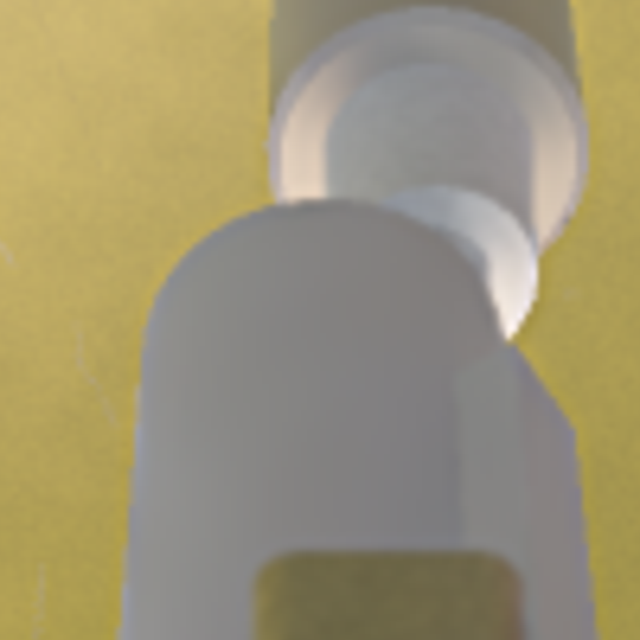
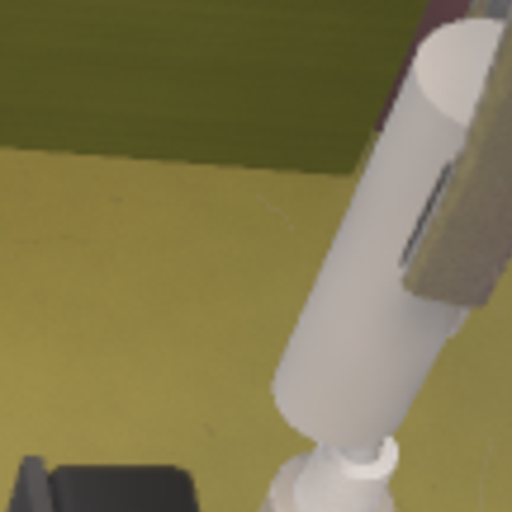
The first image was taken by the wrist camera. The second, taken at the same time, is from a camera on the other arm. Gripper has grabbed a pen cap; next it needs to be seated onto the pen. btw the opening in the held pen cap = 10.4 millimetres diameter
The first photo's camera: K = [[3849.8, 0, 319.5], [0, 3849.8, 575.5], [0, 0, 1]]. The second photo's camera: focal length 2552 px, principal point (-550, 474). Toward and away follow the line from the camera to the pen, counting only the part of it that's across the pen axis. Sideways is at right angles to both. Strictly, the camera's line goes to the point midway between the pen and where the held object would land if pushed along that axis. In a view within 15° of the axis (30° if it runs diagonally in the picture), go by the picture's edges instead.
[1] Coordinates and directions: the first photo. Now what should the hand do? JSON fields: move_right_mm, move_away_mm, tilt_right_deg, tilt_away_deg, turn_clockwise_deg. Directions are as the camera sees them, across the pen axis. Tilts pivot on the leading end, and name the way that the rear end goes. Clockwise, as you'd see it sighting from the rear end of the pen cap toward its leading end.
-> {"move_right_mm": 4.5, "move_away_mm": 0.7, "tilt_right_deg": 0, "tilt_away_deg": 0, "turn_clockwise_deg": 0}
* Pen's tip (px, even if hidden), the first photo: (439, 363)
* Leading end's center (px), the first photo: (324, 357)
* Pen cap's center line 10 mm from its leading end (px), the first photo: (324, 489)
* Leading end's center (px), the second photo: (338, 396)
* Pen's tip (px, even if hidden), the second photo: (378, 413)
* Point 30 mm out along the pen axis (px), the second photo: (463, 248)
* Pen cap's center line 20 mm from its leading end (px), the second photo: (390, 288)
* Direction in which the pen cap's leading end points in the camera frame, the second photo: [0.02, 0.54, 0.84]
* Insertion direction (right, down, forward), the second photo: [0.02, 0.54, 0.84]
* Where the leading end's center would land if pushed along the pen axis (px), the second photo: (336, 399)
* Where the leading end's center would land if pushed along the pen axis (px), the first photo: (324, 350)
